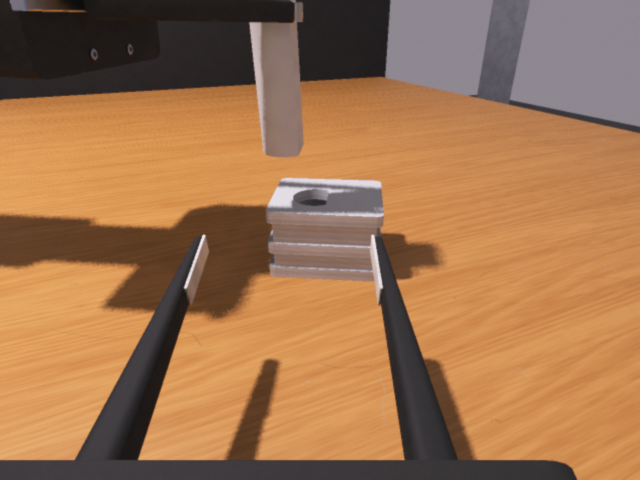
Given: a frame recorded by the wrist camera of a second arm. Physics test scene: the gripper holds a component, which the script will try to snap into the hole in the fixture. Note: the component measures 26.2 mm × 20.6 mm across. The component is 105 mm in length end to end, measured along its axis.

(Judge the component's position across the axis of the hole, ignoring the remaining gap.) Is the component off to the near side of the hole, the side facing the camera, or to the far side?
near

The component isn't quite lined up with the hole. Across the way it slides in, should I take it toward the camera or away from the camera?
away

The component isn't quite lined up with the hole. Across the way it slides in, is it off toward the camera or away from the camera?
toward

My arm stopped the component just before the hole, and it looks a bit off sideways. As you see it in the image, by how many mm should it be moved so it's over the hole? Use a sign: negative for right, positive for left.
-14.9 mm

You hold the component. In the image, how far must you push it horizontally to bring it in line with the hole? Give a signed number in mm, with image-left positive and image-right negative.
-14.9 mm

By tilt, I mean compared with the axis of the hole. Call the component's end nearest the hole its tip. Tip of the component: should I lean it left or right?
Left.
